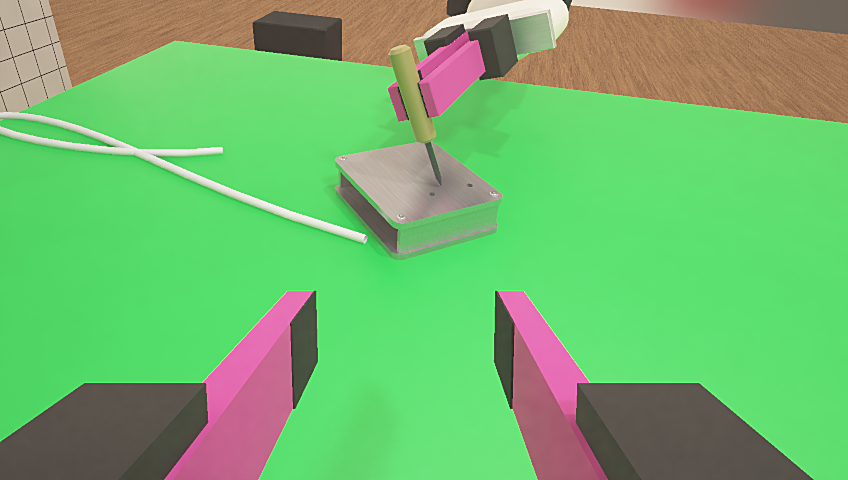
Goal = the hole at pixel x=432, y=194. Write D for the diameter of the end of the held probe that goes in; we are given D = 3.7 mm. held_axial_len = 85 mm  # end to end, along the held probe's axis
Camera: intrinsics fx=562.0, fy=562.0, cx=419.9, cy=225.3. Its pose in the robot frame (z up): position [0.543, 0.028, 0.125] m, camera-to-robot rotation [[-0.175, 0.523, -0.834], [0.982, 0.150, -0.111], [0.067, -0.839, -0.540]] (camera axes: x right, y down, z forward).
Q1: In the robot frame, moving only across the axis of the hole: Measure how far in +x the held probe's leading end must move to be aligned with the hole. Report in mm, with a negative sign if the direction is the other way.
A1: 10.2
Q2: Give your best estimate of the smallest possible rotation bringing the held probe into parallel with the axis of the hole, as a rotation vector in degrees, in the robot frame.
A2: [-21, 0, 0]
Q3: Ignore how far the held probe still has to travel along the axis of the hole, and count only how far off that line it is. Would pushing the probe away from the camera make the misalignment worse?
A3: Yes
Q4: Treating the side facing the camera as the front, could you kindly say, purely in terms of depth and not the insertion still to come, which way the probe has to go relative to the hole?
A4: Toward the front
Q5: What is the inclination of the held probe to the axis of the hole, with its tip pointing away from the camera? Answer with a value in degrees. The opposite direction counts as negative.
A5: -2.7
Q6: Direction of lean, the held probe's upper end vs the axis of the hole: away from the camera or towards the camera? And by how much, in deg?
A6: 2.7° away
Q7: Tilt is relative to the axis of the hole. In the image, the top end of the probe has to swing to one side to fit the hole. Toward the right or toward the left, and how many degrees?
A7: Toward the right, 20.8°
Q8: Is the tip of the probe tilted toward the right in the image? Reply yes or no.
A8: yes
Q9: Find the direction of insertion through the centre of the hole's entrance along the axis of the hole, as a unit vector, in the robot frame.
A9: [0.00, 0.00, -1.00]
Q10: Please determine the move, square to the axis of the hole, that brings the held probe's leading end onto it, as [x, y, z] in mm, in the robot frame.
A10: [10.2, -3.8, 0.0]
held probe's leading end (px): (441, 185)
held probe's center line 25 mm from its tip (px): (429, 148)
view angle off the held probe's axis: 65.9°
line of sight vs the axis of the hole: 60.6°
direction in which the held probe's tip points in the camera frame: [0.29, 0.84, 0.46]
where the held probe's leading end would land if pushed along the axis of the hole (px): (440, 187)
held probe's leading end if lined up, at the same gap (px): (432, 192)
